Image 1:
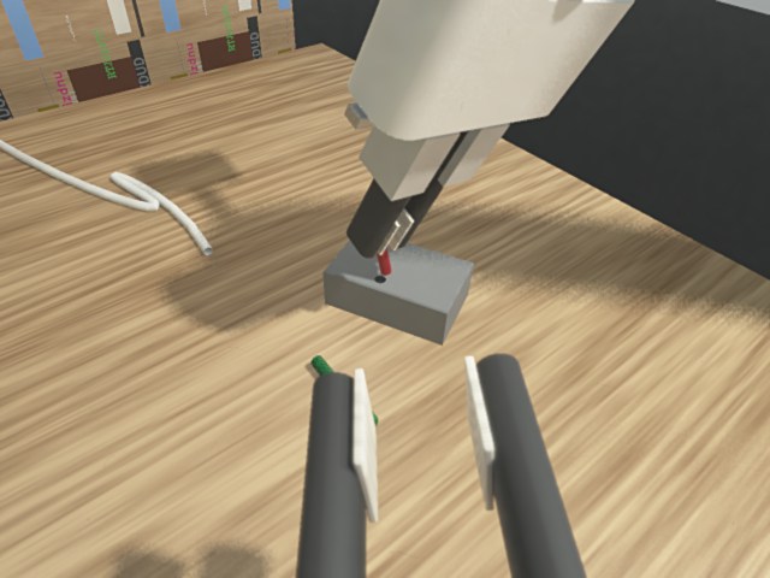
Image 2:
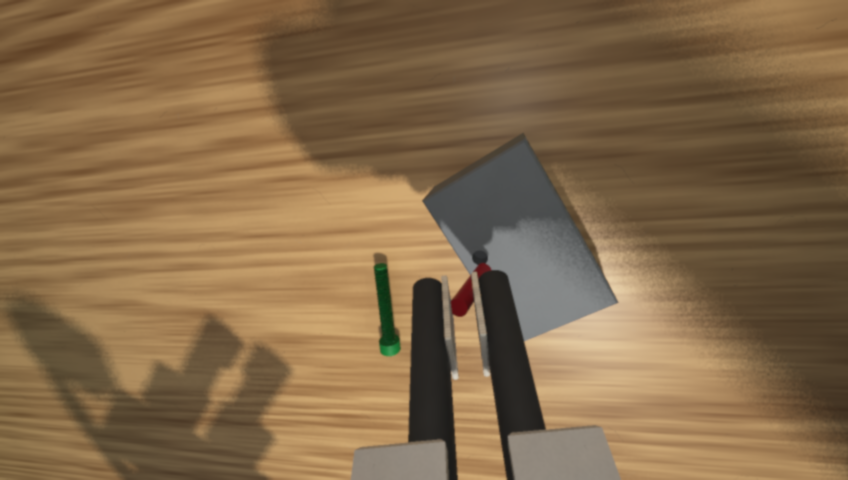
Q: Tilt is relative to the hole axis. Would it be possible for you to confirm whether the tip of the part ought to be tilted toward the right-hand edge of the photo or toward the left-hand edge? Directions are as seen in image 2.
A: It ought to be tilted toward the left-hand edge.
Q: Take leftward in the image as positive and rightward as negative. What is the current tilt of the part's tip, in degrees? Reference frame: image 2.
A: -11°
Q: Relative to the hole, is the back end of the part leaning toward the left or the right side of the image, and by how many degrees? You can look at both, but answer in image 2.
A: Toward the left side, 11 degrees
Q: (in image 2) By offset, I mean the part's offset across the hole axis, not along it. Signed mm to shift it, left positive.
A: 2.7 mm
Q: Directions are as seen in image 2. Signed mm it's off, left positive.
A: -2.7 mm
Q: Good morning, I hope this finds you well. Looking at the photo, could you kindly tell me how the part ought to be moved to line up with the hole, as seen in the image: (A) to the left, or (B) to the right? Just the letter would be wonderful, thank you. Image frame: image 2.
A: A
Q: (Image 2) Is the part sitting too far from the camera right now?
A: Yes
